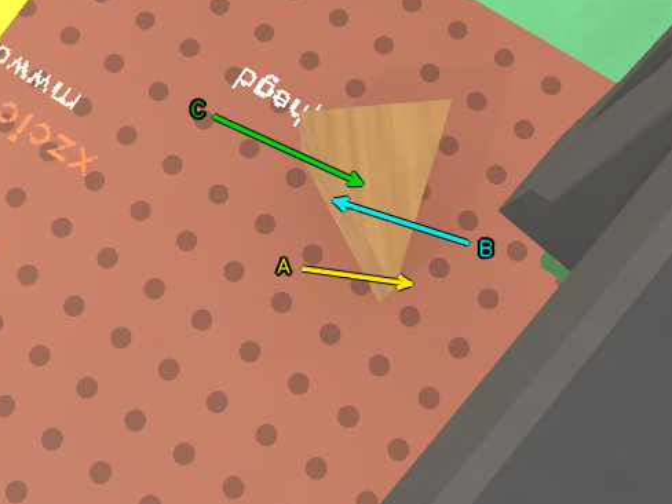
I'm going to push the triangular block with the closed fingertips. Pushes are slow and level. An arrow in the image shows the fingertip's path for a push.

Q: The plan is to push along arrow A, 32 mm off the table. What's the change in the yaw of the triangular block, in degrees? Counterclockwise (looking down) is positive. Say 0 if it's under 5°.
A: 31
